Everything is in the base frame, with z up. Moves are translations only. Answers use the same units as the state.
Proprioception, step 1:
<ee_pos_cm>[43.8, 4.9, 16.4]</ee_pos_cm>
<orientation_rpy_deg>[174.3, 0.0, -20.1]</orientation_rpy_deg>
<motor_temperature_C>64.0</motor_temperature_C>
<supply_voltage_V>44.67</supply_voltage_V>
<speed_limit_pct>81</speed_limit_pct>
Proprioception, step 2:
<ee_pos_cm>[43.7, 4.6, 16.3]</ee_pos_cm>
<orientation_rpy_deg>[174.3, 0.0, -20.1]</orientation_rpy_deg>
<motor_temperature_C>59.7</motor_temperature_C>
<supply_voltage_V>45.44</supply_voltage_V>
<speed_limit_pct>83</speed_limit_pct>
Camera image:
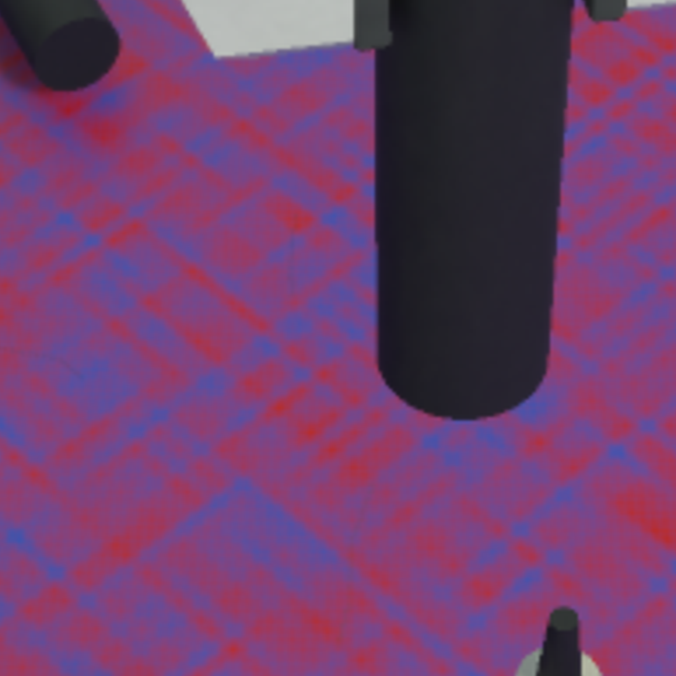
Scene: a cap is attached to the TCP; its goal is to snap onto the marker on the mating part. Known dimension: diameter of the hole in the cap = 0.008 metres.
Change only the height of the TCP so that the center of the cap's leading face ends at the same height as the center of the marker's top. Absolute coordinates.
[43.7, 4.6, 13.7]
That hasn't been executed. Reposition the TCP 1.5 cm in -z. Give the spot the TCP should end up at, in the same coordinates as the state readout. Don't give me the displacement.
[43.7, 4.6, 14.8]
